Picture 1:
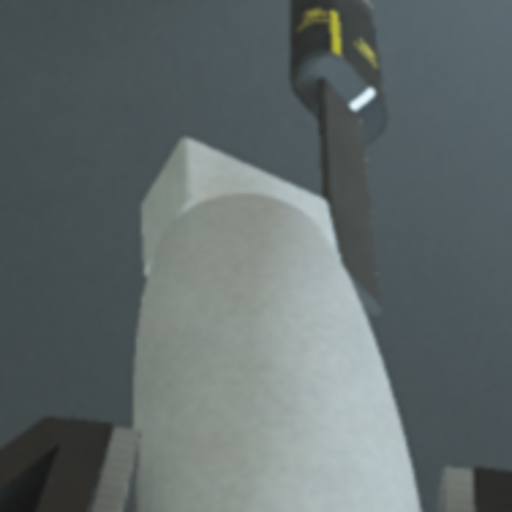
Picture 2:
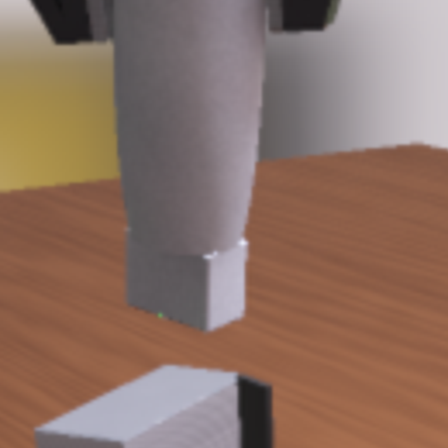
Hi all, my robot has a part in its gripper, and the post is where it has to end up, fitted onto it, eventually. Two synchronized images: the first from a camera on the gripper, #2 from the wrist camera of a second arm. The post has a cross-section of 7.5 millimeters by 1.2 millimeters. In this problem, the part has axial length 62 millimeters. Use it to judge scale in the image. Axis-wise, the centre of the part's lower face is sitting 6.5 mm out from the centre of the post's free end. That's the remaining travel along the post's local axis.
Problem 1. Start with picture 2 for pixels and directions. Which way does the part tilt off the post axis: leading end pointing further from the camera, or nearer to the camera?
further
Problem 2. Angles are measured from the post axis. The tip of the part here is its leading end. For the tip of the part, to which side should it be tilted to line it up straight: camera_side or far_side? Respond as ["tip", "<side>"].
["tip", "camera_side"]
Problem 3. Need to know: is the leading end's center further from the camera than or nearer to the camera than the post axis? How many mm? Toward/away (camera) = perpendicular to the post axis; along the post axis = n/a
further, 12.9 mm
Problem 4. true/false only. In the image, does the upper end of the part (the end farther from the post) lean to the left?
false
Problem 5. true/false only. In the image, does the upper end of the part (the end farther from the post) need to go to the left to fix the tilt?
true
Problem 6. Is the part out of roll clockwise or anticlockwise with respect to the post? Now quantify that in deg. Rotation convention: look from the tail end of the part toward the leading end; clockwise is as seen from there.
anticlockwise, 20°
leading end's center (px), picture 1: (233, 203)
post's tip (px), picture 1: (353, 286)
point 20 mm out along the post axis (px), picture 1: (361, 394)
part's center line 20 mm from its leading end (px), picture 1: (251, 335)
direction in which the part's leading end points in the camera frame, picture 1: [-0.01, -0.50, 0.86]
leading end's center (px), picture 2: (184, 310)
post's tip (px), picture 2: (253, 380)
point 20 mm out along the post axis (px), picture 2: (246, 228)
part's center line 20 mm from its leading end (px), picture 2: (186, 167)
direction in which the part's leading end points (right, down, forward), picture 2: [-0.08, 0.86, 0.50]
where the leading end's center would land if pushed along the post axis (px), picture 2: (187, 357)
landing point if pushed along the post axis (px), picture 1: (235, 175)
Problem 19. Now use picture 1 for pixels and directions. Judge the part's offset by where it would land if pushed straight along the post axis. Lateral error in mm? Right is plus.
-10.7 mm
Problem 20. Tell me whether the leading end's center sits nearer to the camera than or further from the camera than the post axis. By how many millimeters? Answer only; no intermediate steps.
nearer, 11.3 mm
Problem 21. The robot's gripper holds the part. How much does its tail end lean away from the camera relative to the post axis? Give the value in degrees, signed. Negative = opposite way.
7
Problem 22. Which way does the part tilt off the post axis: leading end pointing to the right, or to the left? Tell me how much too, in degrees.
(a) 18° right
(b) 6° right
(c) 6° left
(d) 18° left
c
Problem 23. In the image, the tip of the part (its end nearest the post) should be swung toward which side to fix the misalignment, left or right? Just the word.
right
